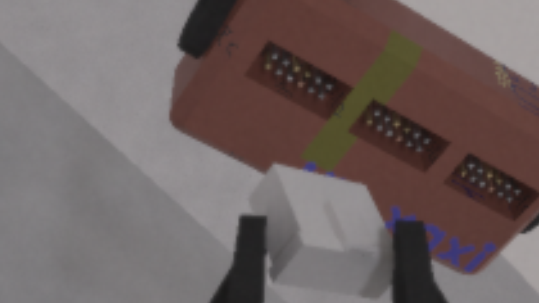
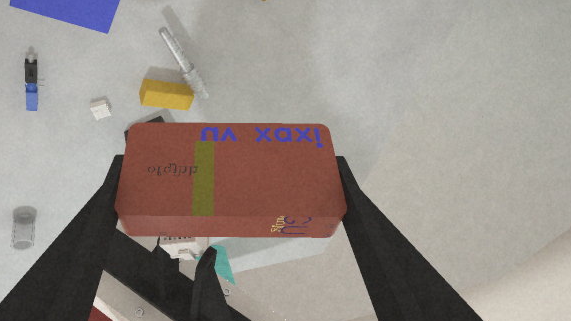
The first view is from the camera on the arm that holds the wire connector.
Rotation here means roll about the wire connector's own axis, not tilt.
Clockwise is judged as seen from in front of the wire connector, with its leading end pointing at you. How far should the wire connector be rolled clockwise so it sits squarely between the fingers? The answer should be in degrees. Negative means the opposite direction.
32
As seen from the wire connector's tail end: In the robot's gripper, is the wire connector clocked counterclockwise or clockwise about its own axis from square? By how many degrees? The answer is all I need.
32° clockwise
